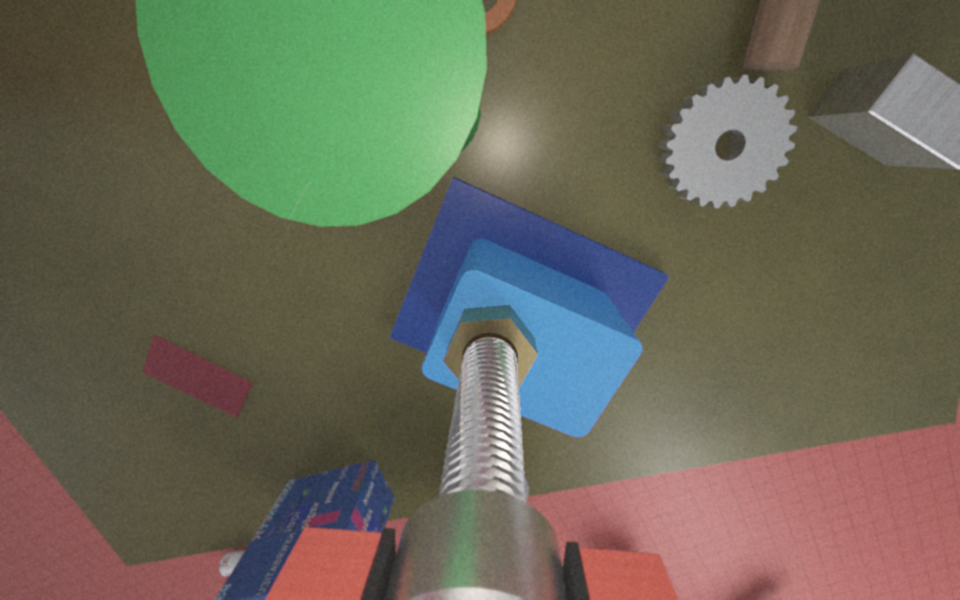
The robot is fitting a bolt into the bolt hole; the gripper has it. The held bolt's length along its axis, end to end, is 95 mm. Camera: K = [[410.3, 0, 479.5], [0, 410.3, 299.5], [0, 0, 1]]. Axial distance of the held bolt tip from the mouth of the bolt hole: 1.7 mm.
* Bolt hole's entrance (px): (489, 358)
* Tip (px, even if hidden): (489, 360)
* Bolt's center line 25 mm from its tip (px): (487, 400)
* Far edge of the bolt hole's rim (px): (488, 382)
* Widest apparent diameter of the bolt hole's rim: 56 px
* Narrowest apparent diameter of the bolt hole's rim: 49 px
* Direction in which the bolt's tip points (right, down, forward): [0.05, -0.36, 0.93]
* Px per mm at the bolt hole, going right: 2.7
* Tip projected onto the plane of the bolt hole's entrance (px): (489, 358)
